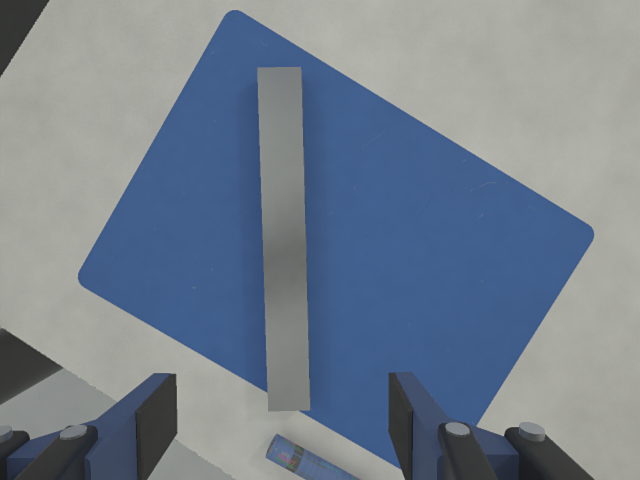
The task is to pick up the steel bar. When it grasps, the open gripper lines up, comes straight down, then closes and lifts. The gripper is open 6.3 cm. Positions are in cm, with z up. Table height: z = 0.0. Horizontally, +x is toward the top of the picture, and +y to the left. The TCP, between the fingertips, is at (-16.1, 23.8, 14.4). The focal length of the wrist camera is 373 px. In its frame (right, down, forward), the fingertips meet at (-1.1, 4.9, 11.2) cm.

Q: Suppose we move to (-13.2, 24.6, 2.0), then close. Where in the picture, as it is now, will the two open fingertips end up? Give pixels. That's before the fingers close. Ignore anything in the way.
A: (237, 261) and (338, 261)

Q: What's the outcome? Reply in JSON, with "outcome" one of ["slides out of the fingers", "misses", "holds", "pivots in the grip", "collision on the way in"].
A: {"outcome": "misses"}

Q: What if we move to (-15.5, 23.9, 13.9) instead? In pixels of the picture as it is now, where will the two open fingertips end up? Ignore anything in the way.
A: (180, 378) and (382, 377)

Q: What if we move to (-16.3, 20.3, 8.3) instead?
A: (302, 343) and (438, 343)
